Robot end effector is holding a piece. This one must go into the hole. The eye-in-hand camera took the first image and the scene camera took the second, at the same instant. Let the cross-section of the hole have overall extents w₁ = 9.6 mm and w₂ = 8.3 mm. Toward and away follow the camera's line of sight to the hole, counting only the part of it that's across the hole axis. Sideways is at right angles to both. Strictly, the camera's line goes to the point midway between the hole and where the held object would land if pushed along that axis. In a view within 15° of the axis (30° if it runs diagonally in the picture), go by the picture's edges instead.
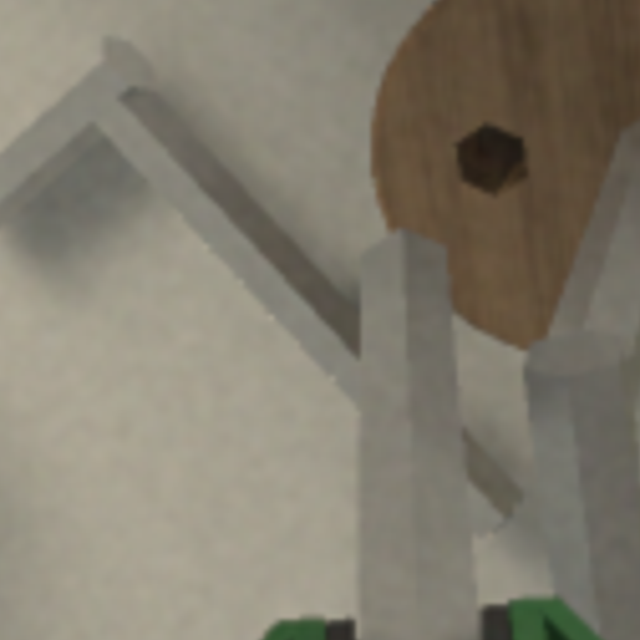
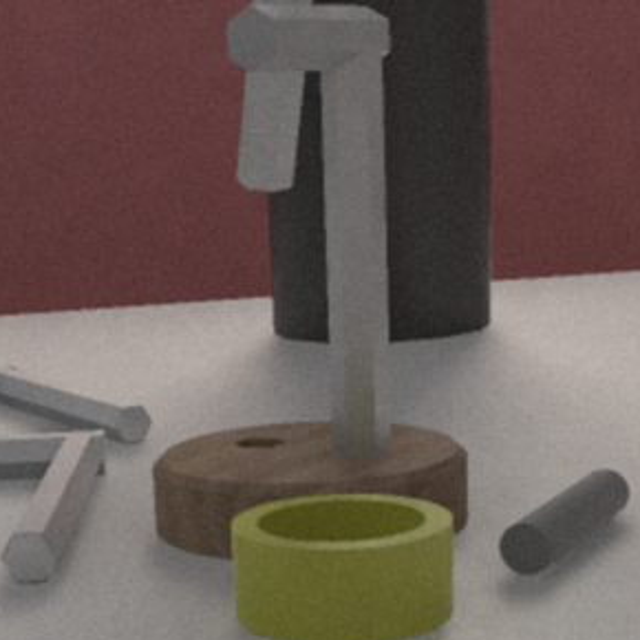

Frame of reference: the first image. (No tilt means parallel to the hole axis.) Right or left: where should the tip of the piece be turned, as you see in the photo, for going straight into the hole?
right
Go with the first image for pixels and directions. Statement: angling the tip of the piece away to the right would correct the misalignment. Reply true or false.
true
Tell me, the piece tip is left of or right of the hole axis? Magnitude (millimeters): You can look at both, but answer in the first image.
left, 2 mm
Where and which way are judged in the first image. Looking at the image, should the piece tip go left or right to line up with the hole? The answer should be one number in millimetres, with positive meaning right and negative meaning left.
2
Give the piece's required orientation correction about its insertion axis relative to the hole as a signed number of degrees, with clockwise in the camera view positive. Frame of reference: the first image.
-6°
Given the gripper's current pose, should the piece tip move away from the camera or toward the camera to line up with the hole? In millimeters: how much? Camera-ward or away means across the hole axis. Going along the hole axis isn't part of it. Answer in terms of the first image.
away, 3 mm
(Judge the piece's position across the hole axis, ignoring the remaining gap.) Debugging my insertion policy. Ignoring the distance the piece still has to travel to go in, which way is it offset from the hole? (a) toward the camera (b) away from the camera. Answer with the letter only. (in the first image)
a
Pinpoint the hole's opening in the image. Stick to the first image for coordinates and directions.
(491, 160)
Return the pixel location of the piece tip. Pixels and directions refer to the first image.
(404, 268)
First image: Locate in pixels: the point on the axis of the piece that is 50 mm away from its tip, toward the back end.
(417, 595)
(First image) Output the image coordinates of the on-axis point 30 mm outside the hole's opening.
(437, 256)
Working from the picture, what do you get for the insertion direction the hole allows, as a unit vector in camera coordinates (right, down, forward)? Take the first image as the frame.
[0.12, -0.24, 0.96]
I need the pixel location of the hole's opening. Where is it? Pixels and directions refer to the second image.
(260, 442)
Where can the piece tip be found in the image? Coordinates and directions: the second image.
(264, 185)
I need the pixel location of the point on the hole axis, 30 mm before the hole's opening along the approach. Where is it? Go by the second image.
(252, 266)
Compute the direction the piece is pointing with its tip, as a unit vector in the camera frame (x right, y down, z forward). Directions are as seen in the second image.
[-0.06, 0.88, 0.46]
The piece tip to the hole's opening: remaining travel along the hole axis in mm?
43 mm
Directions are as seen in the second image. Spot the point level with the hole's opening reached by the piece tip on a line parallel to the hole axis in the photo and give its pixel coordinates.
(274, 438)
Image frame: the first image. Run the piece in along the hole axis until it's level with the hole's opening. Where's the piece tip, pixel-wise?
(488, 127)
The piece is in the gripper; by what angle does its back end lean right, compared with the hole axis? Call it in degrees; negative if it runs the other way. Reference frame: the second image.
8
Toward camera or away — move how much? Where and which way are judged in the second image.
3 mm toward the camera.
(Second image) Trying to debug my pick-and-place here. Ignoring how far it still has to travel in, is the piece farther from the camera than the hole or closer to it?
Farther
